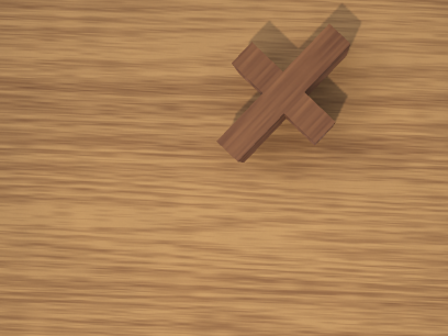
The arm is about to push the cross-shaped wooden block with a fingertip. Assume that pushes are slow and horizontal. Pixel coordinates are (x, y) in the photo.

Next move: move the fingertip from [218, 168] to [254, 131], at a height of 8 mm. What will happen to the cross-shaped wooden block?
It slides along with almost no turn.
